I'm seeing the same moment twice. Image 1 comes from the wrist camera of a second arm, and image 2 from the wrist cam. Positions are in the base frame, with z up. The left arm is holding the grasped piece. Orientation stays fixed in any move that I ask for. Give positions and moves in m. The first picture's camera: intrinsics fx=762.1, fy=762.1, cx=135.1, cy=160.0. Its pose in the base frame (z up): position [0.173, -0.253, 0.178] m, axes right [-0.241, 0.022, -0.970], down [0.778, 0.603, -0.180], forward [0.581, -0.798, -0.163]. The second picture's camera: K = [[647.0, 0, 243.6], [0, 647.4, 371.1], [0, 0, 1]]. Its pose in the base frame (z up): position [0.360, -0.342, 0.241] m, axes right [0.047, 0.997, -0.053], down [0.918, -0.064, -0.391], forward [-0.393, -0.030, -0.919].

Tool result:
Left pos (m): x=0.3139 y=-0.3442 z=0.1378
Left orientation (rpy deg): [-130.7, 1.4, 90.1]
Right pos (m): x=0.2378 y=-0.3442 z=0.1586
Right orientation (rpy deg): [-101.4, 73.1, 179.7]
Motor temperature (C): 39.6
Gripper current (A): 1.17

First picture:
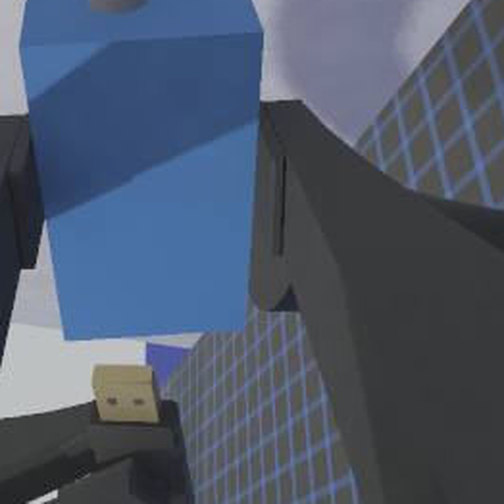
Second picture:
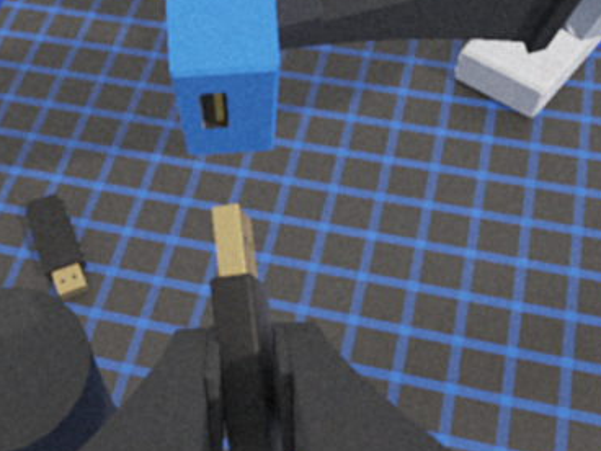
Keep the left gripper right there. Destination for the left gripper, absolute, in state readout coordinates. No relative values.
x=0.3139 y=-0.3442 z=0.1378
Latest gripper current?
1.17 A
